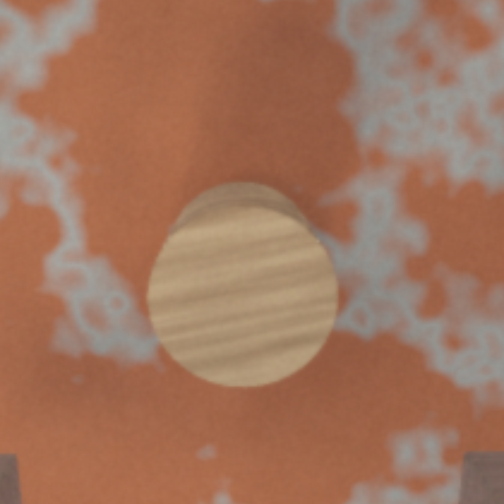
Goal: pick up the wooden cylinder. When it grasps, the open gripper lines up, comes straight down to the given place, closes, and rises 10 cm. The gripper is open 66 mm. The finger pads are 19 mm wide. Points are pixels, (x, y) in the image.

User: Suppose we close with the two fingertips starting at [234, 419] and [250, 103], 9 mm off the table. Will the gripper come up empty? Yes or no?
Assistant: No
